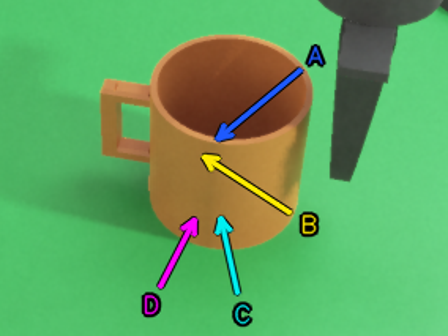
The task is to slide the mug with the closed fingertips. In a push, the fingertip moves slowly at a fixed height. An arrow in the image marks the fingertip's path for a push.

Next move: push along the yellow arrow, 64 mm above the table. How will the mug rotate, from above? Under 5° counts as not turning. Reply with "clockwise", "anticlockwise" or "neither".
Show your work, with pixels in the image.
The push goes from (289, 212) to (204, 156).
In the image, it goes mostly left.
The center of mass is at (216, 148). Projected to the push's height, it's at (218, 110).
The push's line passes below the center of mass.
Pushing left, below the center of mass, turns it clockwise.
Answer: clockwise
